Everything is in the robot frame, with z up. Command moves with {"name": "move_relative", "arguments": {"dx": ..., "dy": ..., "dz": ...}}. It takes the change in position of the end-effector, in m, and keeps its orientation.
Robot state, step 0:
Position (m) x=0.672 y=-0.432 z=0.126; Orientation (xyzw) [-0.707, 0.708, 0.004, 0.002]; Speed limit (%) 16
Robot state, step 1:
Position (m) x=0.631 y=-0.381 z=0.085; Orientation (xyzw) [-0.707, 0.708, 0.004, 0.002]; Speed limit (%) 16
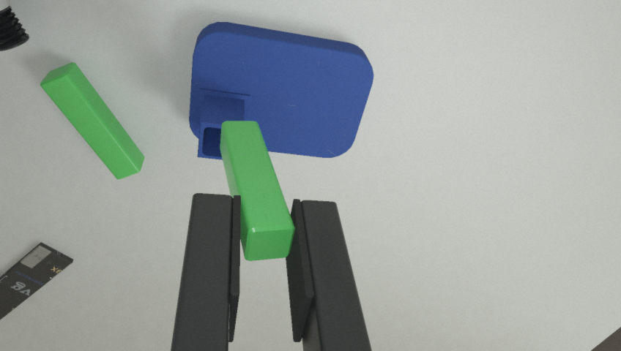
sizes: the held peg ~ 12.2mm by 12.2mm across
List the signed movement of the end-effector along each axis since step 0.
x=-0.041 y=0.051 z=-0.041

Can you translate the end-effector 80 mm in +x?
{"name": "move_relative", "arguments": {"dx": 0.080, "dy": 0.000, "dz": 0.000}}
